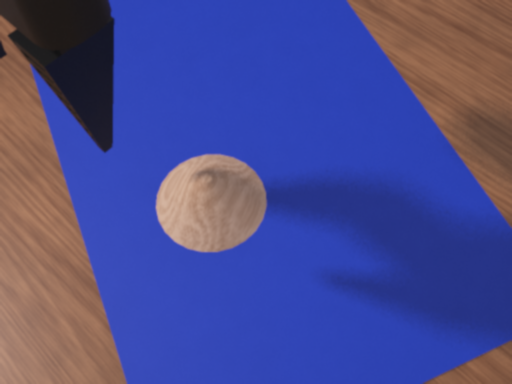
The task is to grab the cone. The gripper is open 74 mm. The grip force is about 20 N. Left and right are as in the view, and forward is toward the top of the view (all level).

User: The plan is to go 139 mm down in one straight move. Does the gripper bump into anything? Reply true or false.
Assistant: true
